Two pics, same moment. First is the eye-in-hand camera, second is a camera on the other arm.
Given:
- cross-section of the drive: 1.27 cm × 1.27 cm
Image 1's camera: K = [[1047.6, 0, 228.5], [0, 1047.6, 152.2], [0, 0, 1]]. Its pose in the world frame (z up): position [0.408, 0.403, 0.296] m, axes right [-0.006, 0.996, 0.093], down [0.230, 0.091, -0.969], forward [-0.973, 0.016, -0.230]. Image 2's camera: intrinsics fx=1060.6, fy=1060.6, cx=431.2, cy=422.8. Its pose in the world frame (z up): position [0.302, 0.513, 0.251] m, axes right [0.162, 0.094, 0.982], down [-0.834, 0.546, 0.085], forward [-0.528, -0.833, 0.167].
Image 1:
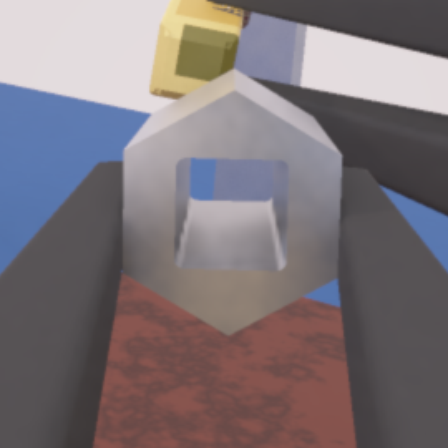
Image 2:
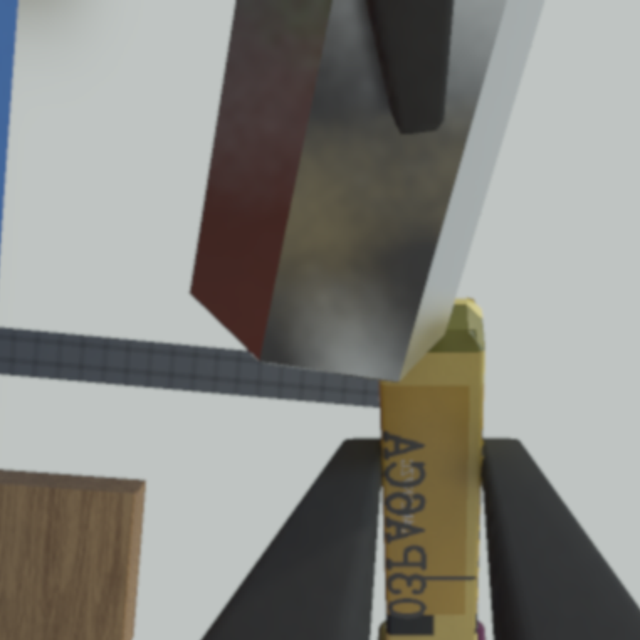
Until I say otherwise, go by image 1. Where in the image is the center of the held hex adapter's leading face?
(231, 160)
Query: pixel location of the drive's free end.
(192, 68)
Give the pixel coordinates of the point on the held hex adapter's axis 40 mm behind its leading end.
(231, 207)
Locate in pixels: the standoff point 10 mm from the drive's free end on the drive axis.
(186, 89)
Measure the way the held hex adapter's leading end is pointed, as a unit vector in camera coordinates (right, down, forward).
[0.00, -0.13, 0.99]
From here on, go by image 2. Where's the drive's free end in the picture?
(431, 313)
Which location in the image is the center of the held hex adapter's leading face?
(320, 316)
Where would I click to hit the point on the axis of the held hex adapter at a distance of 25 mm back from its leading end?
(371, 97)
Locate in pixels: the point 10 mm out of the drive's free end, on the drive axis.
(431, 235)
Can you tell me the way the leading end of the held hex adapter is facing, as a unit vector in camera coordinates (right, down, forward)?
[-0.26, 0.83, 0.50]
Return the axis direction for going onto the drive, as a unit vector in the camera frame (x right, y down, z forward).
[0.00, 0.86, 0.52]
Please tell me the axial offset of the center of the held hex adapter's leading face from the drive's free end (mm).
4 mm
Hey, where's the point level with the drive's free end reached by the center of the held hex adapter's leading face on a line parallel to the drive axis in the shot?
(322, 346)
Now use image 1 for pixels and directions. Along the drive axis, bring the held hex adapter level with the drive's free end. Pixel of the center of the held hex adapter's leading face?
(233, 151)
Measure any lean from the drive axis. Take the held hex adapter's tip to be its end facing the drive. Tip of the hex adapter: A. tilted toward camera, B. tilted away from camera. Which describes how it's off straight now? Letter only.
B
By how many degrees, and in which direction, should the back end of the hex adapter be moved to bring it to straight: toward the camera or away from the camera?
14.8°, away from the camera
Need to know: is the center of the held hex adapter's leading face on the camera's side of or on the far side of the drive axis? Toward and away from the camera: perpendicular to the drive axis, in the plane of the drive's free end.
far side
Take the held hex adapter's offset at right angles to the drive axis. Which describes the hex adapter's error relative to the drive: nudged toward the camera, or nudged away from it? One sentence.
It's nudged away from the camera.
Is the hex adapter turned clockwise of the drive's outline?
No.
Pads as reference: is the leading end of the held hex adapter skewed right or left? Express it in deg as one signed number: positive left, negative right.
0.2
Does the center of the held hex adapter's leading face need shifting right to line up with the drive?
no
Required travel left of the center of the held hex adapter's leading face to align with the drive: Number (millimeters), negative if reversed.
9
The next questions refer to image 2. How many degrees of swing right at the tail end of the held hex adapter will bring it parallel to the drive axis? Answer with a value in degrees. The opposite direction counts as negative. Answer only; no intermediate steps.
-14.8
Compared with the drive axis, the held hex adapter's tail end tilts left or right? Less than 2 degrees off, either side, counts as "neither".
right
